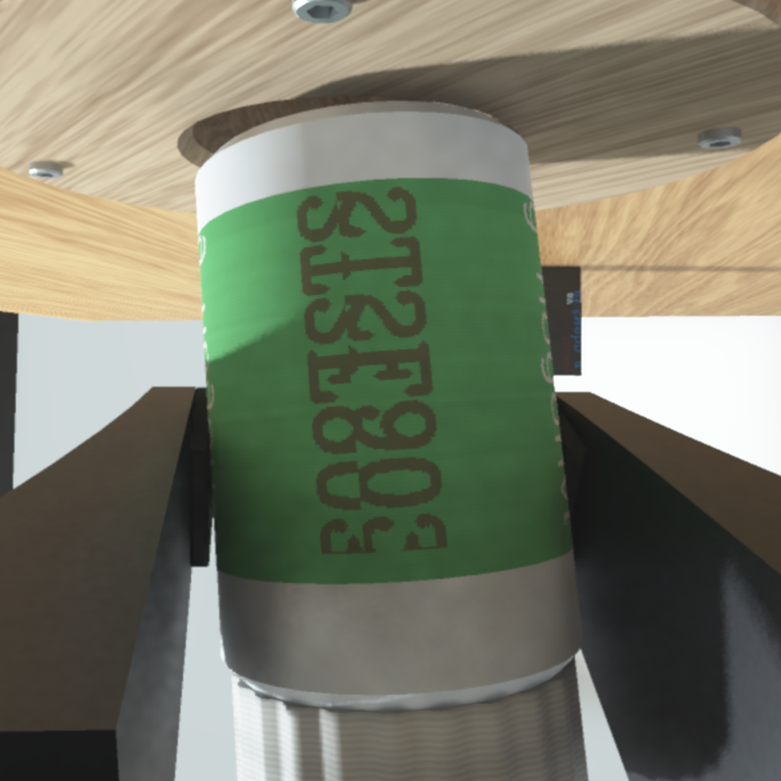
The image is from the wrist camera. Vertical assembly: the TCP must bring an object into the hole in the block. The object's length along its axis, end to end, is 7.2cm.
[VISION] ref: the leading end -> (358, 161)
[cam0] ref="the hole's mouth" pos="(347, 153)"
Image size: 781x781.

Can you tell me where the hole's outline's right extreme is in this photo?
(503, 152)

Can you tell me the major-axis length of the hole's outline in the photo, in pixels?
313 px

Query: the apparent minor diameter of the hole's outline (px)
86 px

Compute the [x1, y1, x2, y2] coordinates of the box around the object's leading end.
[212, 101, 508, 203]

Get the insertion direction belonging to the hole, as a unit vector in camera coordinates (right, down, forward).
[0.01, -1.00, 0.06]

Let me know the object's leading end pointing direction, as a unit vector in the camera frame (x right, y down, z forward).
[-0.07, -0.99, 0.14]

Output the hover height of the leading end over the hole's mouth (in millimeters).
3.4 mm

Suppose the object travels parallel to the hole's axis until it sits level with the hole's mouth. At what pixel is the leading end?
(358, 134)

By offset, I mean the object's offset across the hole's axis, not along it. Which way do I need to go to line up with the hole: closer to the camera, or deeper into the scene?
Deeper into the scene.

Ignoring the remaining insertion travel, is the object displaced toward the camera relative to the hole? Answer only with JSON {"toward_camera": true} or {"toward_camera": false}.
{"toward_camera": true}

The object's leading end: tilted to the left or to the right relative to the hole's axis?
left

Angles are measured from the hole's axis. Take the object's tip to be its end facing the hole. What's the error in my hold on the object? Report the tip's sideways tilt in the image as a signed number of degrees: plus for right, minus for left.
-5°

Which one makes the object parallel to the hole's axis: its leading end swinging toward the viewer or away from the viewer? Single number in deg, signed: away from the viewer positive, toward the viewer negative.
-4
